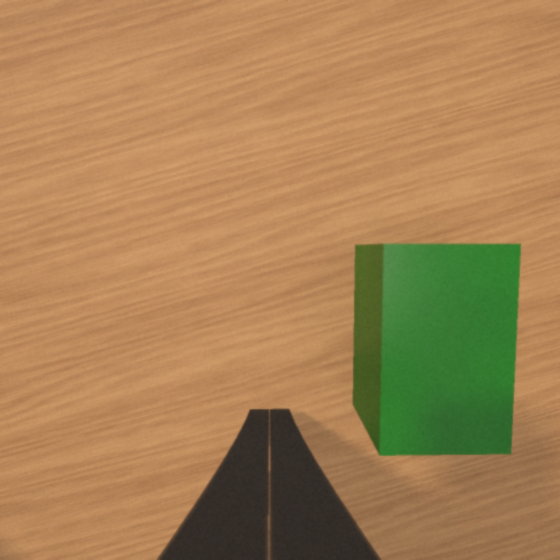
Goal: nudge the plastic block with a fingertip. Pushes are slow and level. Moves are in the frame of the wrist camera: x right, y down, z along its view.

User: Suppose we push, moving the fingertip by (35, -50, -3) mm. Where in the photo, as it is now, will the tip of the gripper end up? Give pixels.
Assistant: (370, 275)

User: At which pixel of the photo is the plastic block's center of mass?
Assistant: (423, 336)

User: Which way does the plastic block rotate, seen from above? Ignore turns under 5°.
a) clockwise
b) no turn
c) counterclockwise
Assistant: a

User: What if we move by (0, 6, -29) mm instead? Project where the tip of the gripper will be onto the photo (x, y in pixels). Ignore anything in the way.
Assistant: (267, 473)
